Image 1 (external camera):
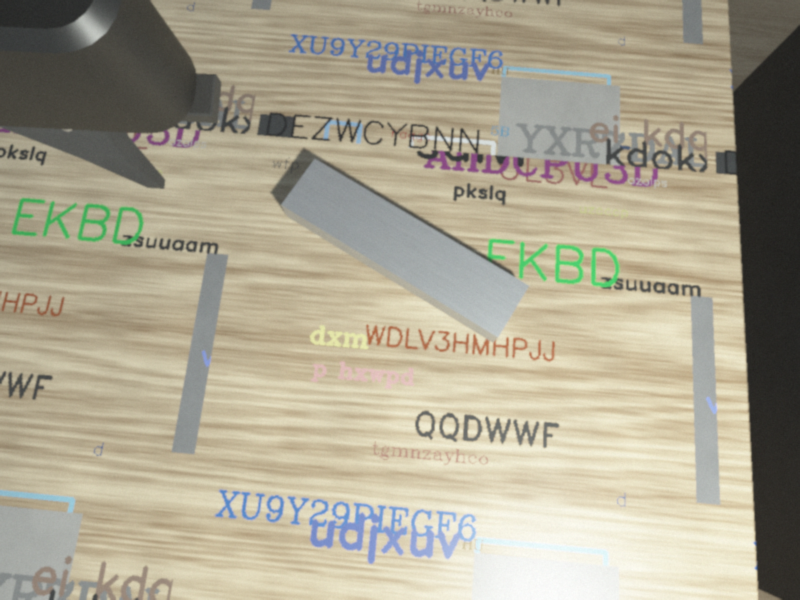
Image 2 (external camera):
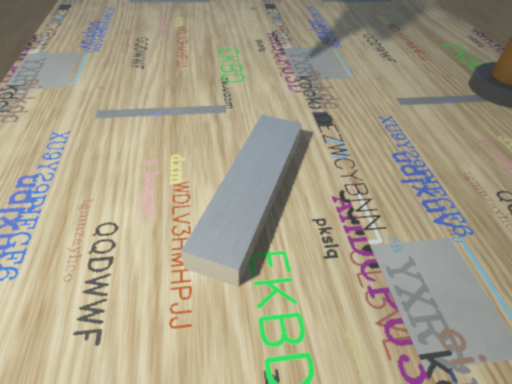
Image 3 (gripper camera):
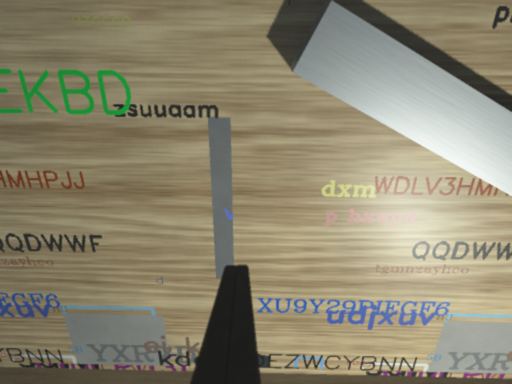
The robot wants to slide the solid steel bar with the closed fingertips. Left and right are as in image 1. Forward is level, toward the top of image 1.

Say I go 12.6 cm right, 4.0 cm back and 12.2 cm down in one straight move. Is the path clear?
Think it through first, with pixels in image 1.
Path of the gripper's tip: (157, 184) to (414, 315)
Height above the table: 15.2 cm to 3.0 cm
Nothing is in the way.
Answer: Yes.
